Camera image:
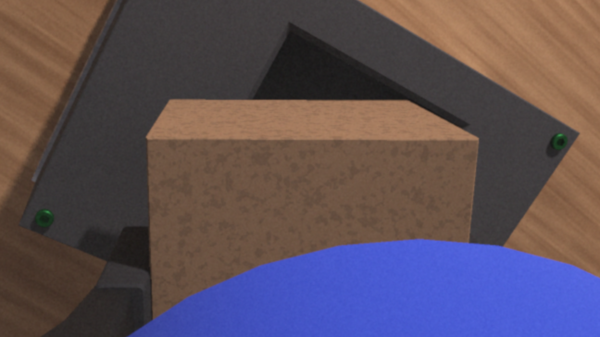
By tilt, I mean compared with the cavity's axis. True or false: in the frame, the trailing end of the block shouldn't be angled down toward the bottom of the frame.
False

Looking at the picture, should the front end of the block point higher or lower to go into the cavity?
higher

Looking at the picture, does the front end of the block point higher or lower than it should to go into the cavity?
lower

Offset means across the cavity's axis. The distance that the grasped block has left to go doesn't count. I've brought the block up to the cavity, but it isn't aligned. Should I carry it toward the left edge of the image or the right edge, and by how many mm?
The right edge, 17.9 mm

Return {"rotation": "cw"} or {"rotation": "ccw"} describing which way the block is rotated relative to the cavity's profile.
{"rotation": "ccw"}

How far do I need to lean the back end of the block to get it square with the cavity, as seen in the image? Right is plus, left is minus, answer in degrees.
8°

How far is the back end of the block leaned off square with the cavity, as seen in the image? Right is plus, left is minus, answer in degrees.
-8°

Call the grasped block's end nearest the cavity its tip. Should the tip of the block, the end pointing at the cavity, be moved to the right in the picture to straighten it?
No

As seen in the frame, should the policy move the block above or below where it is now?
Above
